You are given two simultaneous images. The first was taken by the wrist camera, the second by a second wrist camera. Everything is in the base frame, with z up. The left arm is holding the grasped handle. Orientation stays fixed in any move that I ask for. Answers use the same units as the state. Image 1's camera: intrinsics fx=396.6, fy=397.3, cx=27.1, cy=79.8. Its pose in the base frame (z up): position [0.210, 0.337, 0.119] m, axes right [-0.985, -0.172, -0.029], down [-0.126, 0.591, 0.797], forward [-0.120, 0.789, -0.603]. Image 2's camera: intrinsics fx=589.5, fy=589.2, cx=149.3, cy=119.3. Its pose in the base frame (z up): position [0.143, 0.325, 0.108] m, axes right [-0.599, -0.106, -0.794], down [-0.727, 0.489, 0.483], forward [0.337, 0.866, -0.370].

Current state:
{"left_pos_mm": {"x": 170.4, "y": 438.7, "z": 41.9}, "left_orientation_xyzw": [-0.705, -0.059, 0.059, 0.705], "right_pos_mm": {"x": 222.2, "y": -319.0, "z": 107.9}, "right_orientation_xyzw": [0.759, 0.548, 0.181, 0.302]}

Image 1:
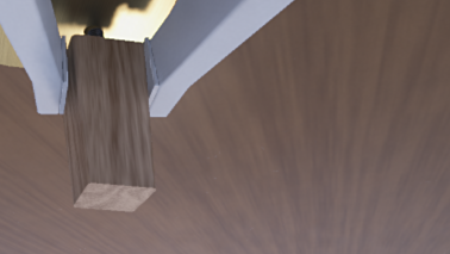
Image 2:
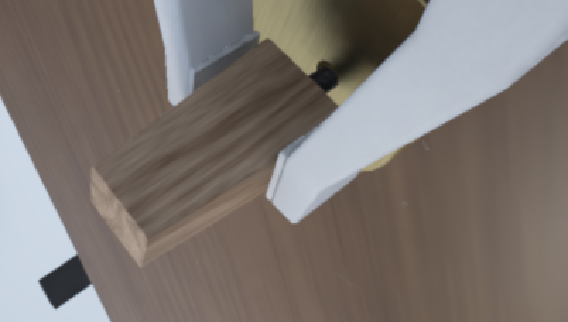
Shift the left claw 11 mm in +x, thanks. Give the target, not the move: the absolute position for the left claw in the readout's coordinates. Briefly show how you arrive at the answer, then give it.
Now at {"x": 170.4, "y": 438.7, "z": 41.9}
Move by {"x": 11.0, "y": 0.0, "z": 0.0}
x: 170.4 + 11.0 = 181.4
y: 438.7 + 0.0 = 438.7
z: 41.9 + 0.0 = 41.9
So: {"x": 181.4, "y": 438.7, "z": 41.9}
